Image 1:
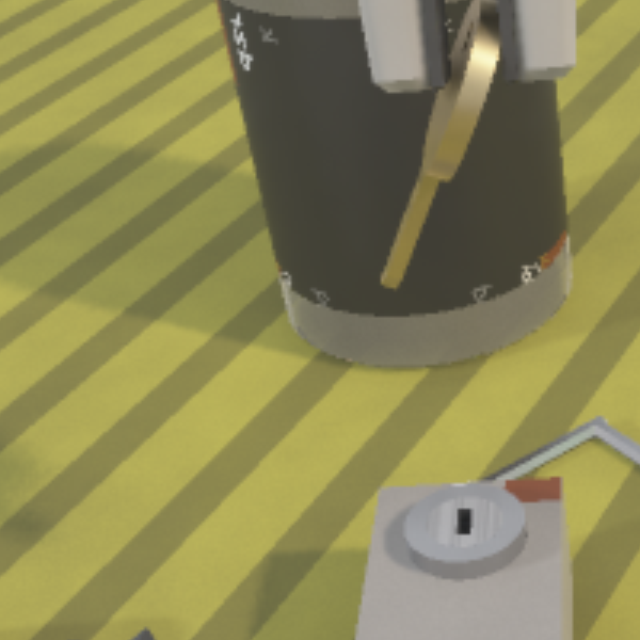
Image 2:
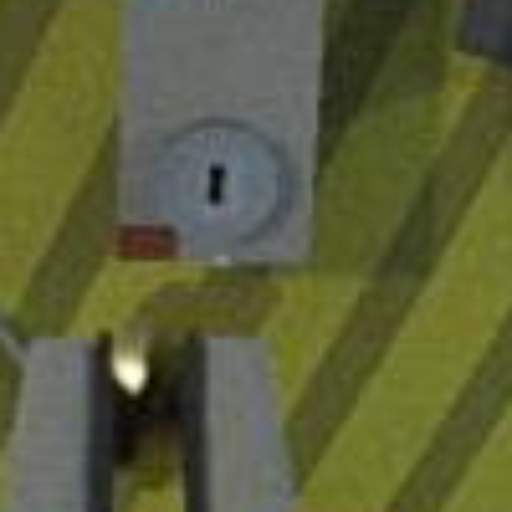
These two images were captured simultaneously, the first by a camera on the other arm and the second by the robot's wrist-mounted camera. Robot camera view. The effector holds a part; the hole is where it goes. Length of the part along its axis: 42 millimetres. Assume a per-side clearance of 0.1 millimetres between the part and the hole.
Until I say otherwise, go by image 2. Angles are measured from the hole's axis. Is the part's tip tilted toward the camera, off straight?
No.

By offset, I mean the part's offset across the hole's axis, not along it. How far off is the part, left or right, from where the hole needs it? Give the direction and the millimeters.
5.2 mm right

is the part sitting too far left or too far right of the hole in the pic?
too far right

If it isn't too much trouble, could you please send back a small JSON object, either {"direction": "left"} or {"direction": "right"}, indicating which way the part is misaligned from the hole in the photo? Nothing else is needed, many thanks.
{"direction": "right"}

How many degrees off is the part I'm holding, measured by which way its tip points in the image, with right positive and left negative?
25°

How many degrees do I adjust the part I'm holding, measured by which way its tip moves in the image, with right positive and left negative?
-25°

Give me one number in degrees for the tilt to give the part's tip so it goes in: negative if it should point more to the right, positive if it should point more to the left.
+25°
